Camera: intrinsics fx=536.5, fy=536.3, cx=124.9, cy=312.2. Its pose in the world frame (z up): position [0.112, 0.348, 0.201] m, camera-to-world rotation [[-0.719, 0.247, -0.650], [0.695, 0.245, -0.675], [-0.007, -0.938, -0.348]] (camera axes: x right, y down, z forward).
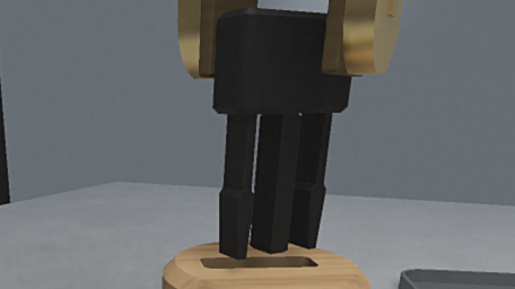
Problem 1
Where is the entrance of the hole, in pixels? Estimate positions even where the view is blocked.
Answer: (258, 262)
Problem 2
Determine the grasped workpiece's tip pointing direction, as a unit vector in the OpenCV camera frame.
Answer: [0.01, 0.93, 0.37]
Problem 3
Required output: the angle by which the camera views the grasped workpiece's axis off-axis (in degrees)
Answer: 75
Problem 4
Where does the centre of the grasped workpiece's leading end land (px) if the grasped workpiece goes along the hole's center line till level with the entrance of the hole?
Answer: (266, 264)
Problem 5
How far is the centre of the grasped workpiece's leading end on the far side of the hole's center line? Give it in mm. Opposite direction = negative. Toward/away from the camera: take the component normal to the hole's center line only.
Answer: -1.6
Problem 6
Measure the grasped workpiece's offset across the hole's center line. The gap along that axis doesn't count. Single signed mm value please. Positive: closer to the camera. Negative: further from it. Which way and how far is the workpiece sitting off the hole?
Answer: 1.6
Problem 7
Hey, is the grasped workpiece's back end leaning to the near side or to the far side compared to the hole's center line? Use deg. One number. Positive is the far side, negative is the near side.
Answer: 0
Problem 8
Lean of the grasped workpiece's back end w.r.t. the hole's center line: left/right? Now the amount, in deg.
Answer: 0°
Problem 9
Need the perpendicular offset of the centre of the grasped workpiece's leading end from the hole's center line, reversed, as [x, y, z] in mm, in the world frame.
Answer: [-0.4, -2.3, 0.0]
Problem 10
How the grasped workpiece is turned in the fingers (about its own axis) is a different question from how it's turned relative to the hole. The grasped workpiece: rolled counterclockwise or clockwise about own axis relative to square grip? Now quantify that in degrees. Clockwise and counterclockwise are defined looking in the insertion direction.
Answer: 29° clockwise
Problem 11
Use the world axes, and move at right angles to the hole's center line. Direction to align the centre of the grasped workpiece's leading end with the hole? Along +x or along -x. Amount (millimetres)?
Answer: 0.4 mm -x
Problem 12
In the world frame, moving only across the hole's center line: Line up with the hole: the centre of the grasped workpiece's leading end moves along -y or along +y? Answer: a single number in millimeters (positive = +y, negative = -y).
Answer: -2.3
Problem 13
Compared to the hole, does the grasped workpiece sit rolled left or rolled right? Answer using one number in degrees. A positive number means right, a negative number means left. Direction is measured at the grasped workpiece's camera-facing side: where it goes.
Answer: 24
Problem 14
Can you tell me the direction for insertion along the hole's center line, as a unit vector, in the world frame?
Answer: [-0.01, -0.02, -1.00]
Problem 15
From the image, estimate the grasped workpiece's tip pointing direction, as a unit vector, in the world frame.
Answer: [-0.01, -0.02, -1.00]
